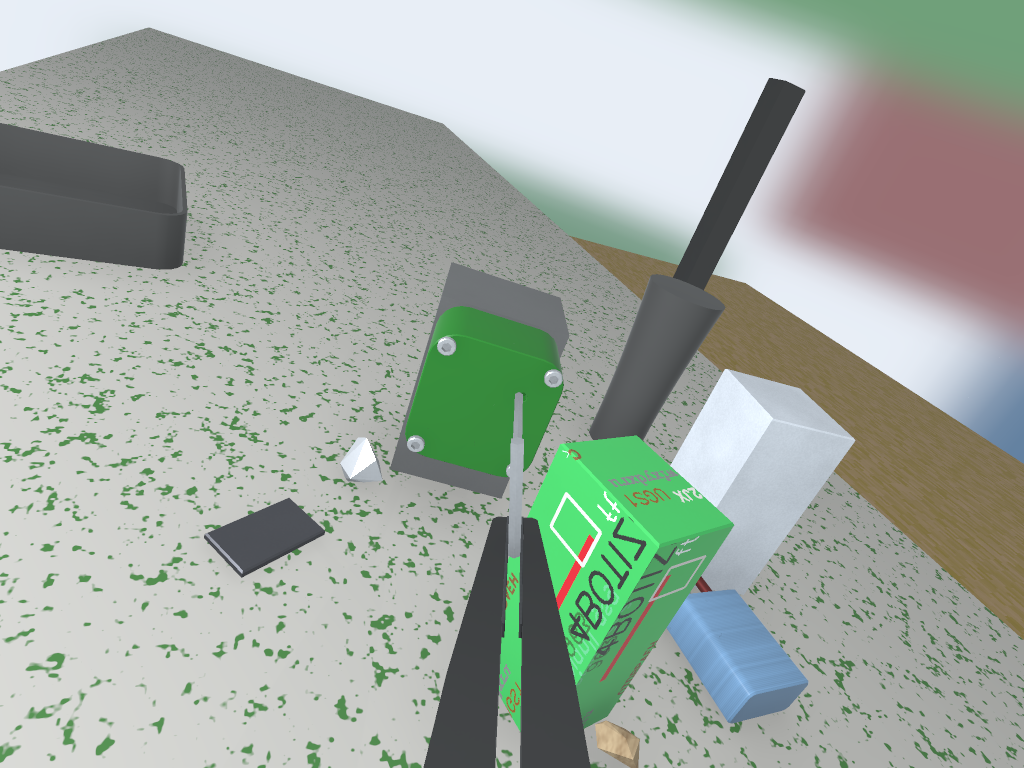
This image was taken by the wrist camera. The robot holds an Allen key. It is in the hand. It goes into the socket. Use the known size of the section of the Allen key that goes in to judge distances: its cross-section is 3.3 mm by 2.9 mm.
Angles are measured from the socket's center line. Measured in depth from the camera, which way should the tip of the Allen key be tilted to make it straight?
Toward the camera
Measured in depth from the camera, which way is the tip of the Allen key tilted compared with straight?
Away from the camera
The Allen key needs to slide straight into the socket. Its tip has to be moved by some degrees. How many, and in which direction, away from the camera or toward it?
3.4 degrees, toward the camera.
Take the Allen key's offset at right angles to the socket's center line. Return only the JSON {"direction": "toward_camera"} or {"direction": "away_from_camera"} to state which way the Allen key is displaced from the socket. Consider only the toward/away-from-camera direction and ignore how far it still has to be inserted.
{"direction": "toward_camera"}
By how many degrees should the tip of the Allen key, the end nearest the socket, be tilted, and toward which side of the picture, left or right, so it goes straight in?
1.6° to the left
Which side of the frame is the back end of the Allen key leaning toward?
Left
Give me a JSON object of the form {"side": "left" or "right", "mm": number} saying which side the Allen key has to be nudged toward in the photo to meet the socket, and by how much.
{"side": "right", "mm": 1.2}
